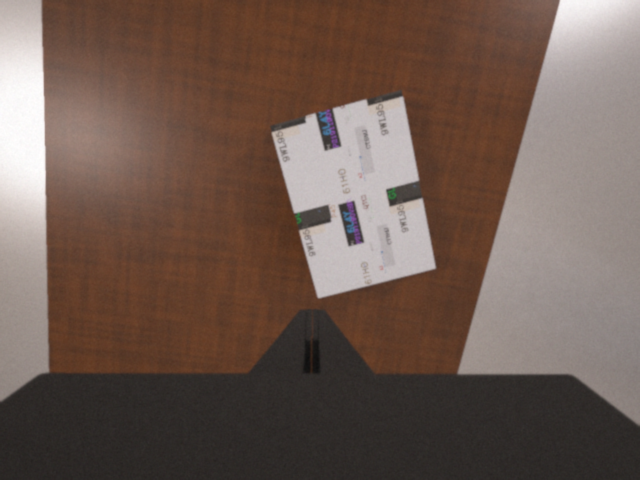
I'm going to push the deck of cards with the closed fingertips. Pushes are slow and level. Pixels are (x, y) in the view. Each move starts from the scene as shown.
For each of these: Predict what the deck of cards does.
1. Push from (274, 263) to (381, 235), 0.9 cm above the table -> It slides, and turns counterclockwise by about 40° (seen from above).
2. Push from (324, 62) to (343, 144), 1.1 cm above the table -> It slides along with almost no turn.
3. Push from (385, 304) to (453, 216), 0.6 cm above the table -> It slides, and turns counterclockwise by about 30° (seen from above).
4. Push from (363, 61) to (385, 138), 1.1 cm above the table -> It slides, and turns clockwise by about 15° (seen from above).
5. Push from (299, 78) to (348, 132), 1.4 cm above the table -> It slides, and turns clockwise by about 10° (seen from above).
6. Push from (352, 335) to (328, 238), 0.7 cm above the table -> It slides, and turns clockwise by about 20° (seen from above).
